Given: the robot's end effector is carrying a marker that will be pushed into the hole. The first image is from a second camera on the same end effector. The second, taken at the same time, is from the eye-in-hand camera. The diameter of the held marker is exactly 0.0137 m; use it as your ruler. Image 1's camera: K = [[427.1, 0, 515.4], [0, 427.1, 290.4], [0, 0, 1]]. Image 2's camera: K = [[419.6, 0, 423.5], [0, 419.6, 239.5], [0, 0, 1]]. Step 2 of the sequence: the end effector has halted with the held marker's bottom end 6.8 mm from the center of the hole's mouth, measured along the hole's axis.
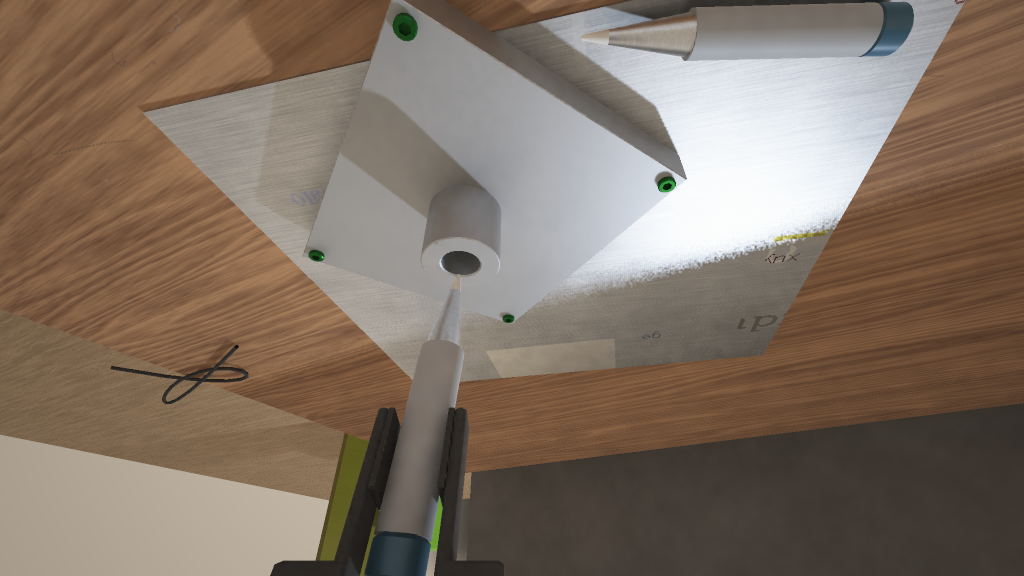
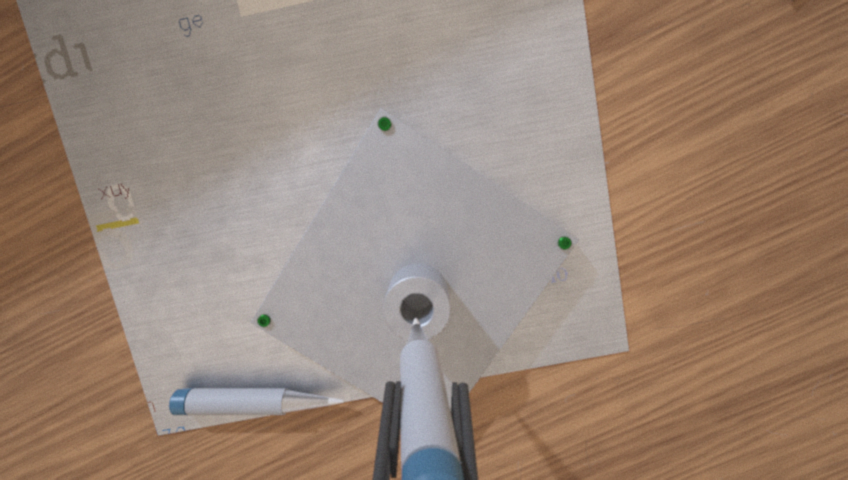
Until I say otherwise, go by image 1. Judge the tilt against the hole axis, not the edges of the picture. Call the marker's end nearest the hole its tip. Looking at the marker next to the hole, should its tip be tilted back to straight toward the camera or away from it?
Its tip should be tilted back toward the camera.

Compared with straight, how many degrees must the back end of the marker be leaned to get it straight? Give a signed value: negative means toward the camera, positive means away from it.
+3°

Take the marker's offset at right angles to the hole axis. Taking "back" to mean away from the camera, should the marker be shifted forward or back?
back

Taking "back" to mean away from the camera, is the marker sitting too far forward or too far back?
too far forward

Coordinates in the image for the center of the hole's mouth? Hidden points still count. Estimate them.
x=460, y=264

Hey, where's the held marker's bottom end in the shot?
x=458, y=275

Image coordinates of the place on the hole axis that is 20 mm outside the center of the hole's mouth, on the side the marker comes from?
x=456, y=309

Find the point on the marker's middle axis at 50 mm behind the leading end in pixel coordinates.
x=431, y=405

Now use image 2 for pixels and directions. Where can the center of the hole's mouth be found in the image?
x=416, y=309

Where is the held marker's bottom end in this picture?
x=415, y=320

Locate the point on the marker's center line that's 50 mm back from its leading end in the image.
x=422, y=387

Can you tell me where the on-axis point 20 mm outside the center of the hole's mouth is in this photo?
x=415, y=326

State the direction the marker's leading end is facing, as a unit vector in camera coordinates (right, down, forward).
[-0.06, -0.23, 0.97]

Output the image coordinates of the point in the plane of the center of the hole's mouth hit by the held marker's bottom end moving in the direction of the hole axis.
x=416, y=314

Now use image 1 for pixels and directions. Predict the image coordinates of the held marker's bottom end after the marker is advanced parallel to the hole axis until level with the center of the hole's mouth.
x=460, y=260
